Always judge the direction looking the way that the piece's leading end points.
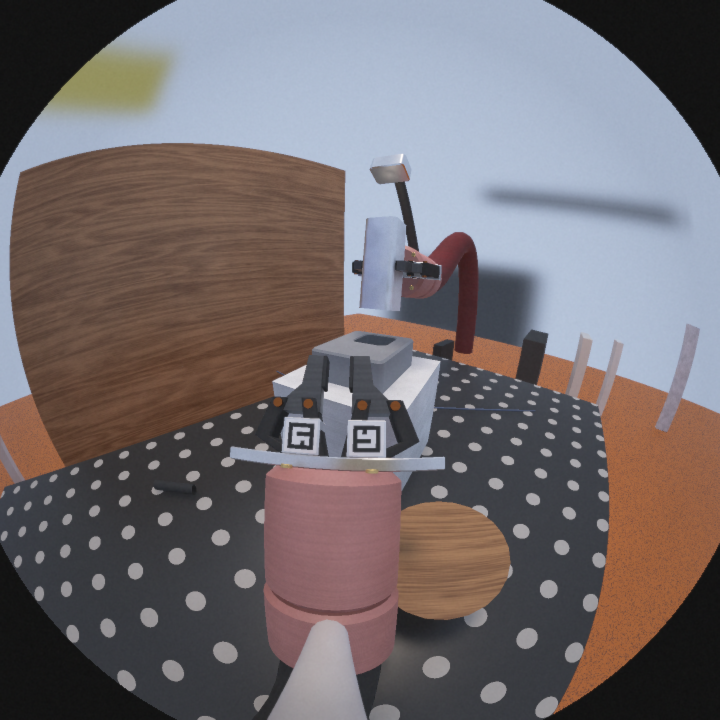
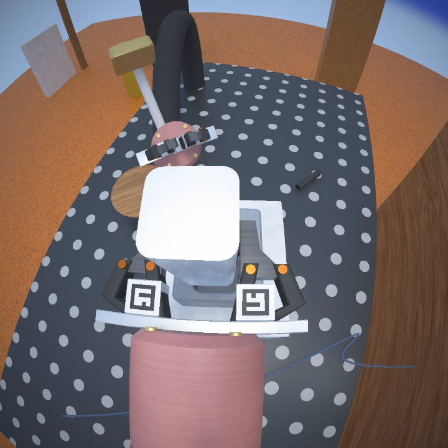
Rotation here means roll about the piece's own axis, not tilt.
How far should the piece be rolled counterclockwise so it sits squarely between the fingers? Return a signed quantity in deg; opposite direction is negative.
0
